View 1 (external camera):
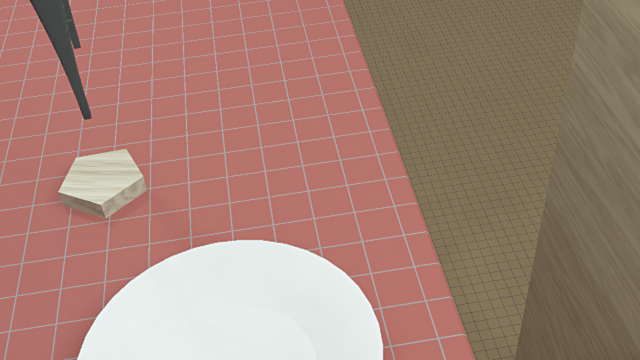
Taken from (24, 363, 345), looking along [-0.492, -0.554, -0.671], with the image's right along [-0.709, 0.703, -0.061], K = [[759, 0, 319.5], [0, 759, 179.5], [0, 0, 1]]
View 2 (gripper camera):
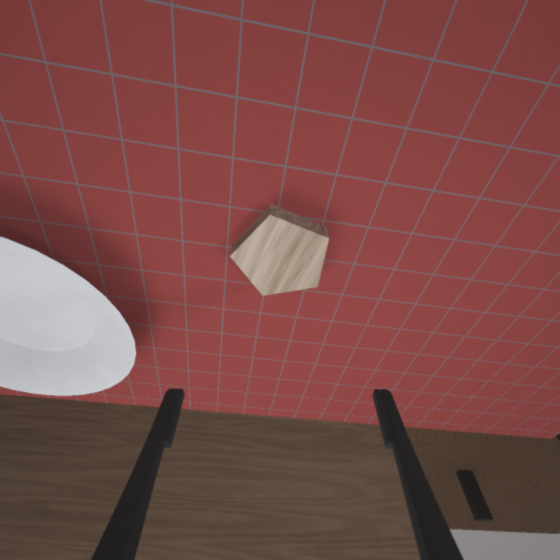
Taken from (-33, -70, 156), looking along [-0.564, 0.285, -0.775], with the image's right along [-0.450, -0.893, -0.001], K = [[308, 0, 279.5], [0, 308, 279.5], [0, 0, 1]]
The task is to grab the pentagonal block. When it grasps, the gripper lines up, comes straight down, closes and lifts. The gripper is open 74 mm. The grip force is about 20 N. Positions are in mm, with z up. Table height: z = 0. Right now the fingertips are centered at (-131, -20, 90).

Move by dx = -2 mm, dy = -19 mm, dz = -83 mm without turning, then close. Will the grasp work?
No.

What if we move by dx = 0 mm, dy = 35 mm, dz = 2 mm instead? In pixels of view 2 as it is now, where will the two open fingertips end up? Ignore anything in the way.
(114, 416) and (291, 417)

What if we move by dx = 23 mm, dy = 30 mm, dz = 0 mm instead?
(81, 380) and (277, 380)
